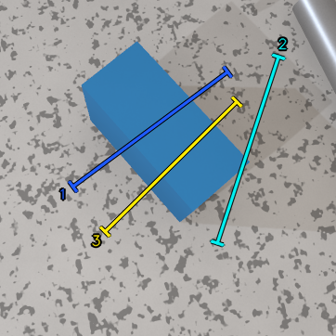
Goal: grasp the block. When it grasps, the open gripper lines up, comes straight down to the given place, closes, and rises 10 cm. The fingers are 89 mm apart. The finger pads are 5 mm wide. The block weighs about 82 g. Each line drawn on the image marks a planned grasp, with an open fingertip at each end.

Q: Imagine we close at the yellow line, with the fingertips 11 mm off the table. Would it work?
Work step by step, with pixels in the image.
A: Open fingertips: (105, 231) and (236, 101)
Way in: clear.
The fingers overlap it by 34 mm from their tips.
Width at the pads: 30 mm
Once gripped, the pads press on it about 5° from head-on.
Weight: about 82 g
Center of mass: (159, 138), 12 mm horizontally from the middle of where it's gripped
The pads can hold that.
Answer: Yes.
